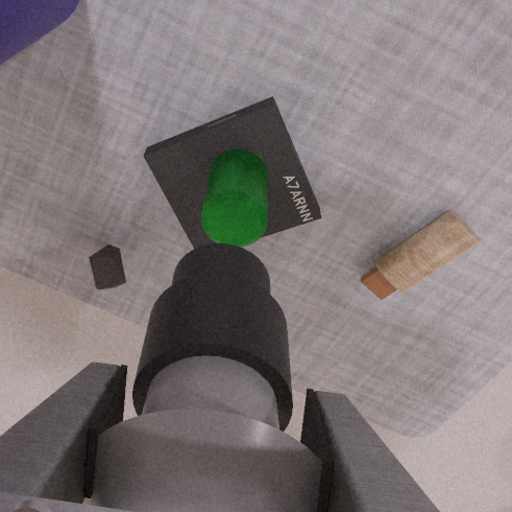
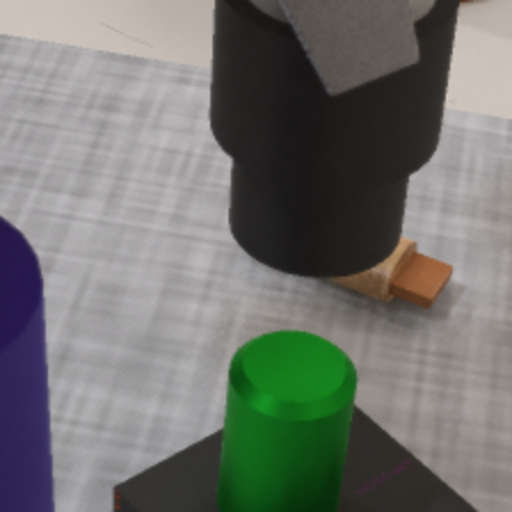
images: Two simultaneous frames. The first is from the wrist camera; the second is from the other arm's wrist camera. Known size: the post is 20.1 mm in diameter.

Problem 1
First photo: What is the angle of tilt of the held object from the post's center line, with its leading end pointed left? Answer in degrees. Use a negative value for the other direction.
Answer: 1

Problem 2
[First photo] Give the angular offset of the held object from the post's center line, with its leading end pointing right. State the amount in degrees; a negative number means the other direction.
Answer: -1

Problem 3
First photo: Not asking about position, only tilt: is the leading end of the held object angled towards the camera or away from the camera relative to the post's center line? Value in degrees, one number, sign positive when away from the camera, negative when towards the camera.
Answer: 1

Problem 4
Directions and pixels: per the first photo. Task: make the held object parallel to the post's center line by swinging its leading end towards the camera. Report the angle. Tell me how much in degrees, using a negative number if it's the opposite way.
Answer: 1
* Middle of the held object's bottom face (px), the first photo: (221, 283)
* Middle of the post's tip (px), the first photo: (233, 223)
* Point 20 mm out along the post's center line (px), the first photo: (230, 262)
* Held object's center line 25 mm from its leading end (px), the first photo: (215, 352)
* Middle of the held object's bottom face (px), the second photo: (315, 224)
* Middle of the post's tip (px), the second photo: (294, 365)
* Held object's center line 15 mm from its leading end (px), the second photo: (323, 138)
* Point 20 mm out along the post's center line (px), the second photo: (306, 266)
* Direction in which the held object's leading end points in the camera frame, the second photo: [-0.08, 0.79, 0.60]
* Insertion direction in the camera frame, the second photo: [-0.10, 0.78, 0.61]
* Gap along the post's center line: 2.95 cm
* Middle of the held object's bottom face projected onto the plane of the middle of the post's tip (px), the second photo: (296, 372)
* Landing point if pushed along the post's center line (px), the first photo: (228, 222)
